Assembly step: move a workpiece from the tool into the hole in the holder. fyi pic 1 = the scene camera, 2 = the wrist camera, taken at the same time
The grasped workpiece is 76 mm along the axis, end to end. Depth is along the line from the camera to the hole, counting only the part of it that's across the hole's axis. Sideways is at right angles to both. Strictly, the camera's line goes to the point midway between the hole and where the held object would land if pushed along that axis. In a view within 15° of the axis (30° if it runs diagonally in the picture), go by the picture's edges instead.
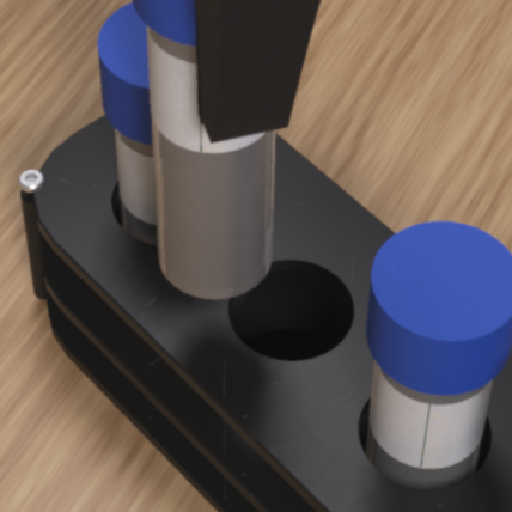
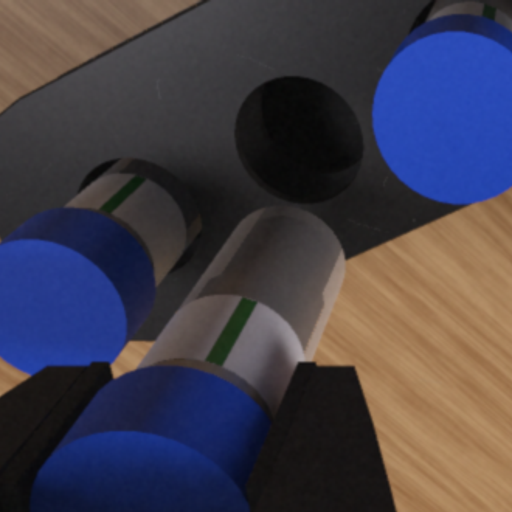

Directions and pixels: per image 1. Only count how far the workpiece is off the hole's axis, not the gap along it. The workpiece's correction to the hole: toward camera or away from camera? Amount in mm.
Away from camera, 5 mm.

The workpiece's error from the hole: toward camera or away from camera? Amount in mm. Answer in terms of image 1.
Toward camera, 5 mm.

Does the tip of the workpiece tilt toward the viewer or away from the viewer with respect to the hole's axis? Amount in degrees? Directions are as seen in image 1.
0°

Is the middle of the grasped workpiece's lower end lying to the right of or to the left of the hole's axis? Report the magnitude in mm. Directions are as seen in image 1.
13 mm left

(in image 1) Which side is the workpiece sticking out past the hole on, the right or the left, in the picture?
left

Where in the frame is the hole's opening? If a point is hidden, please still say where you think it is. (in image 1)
(291,309)

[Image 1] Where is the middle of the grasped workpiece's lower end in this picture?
(215,257)

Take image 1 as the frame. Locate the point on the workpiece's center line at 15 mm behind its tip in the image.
(214,200)

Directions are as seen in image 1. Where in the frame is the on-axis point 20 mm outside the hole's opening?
(294,239)

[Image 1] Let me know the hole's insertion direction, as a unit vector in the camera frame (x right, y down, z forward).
[-0.02, 0.68, 0.73]

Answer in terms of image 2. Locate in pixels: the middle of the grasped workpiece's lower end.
(288,259)

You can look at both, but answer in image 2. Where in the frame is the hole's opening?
(299,142)

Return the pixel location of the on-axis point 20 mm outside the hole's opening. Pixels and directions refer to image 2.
(275,175)

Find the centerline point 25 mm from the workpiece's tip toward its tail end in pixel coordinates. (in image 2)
(254,322)

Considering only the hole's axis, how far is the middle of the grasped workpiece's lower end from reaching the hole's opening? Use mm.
20 mm

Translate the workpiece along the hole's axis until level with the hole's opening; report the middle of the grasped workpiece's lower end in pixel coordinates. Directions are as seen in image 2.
(310,218)

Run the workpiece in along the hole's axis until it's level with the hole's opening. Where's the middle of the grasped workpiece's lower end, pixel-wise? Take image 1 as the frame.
(216,329)

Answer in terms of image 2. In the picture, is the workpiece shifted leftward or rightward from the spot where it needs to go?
It's shifted rightward.

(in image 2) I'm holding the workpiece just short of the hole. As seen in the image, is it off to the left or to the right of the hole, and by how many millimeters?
To the right, 9 mm
